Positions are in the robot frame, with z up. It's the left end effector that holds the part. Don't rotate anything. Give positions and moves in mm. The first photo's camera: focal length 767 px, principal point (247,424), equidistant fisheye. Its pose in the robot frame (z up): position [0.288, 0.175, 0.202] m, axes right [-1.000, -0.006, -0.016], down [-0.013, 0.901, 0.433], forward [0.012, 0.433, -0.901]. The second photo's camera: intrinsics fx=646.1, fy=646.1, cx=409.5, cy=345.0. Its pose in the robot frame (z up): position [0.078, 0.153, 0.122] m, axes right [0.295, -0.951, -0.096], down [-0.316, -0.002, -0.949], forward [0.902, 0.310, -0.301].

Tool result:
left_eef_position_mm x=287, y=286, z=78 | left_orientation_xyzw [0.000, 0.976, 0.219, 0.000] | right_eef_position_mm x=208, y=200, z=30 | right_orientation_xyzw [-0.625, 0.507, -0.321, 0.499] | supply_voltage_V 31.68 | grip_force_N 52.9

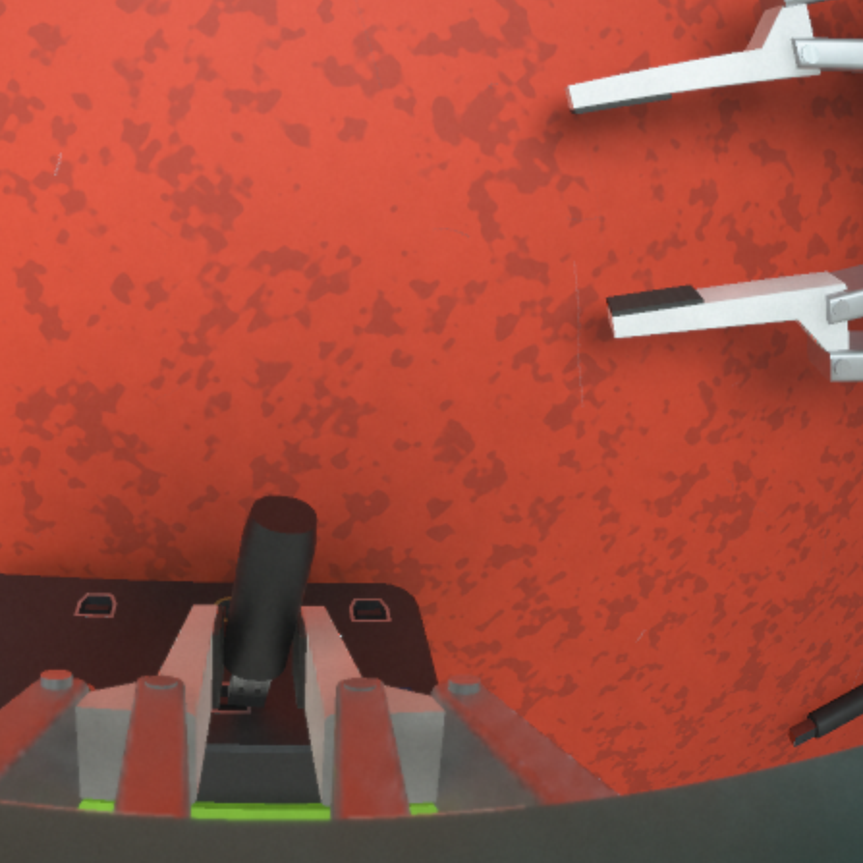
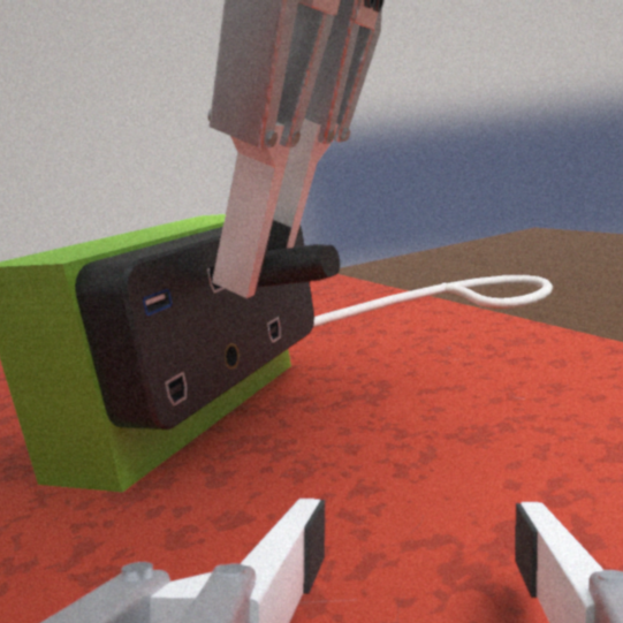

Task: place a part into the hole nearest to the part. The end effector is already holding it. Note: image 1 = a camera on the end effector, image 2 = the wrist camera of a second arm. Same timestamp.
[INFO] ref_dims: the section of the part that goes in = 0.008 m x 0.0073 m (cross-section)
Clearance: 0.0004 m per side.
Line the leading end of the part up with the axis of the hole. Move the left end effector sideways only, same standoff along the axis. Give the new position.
x=291, y=286, z=76
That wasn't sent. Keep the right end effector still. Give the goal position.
x=208, y=200, z=30
